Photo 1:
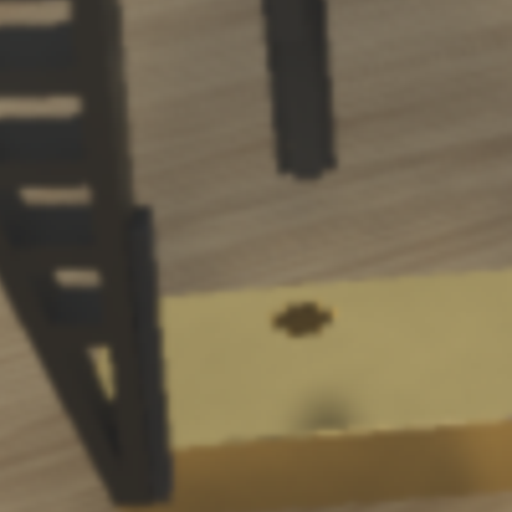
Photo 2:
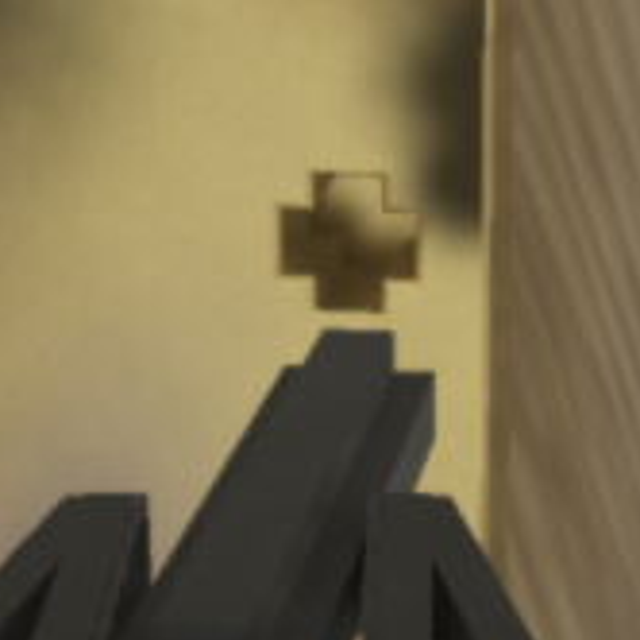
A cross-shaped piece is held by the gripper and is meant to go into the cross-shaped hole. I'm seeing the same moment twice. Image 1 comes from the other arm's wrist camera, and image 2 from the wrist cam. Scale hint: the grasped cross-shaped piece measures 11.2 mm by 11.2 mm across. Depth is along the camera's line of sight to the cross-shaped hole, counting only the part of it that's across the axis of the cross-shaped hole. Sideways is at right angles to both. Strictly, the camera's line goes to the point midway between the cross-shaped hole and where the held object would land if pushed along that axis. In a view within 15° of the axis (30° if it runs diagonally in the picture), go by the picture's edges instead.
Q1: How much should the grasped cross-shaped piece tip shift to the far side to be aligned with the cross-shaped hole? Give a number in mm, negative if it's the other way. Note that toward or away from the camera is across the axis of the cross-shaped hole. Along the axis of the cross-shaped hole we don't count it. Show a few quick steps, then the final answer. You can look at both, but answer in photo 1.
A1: Photo 1: tip at (306, 168), cross-shaped hole at (303, 317)
Photo 2: tip at (361, 399), cross-shaped hole at (346, 246)
Let g be the gap along the axis, d the offset away from photo 1's camera, and s the offset to the right in photo 1
s ≈ 2.9 mm
In photo 1 it looks 27.6 mm out along the axis: 0.83 g + 0.56 d = 27.6
In photo 2 it looks 6.8 mm across the axis (right is positive): 0.86 d + 0.51 s = 6.8
Solving: g = 29.1 mm, d = 6.2 mm
Answer: -6.2
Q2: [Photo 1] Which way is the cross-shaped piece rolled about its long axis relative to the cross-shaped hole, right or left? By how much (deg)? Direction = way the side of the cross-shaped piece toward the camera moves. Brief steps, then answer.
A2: Across its tip, its midline runs from (280, 170) to (333, 166)
Matched to the cross-shaped hole, that would run from (280, 170) to (333, 166)
So it's rolled about 0°
Answer: 0°
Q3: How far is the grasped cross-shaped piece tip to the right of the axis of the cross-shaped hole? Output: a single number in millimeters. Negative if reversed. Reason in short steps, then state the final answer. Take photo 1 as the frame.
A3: Tip at (306, 168), cross-shaped hole at (303, 317)
Gap along the axis ≈ 29.2 mm
Pushed straight in, it lands at (316, 299)
Its miss has a component of 15.0 px right
Scale that way ≈ 5.13 px/mm
Offset = 15.0 / 5.13 = 2.9 mm
Answer: 2.9
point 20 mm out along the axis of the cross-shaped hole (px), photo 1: (295, 228)
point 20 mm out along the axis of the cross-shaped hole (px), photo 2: (302, 319)
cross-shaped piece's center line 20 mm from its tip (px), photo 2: (311, 500)
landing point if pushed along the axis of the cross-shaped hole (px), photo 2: (418, 283)
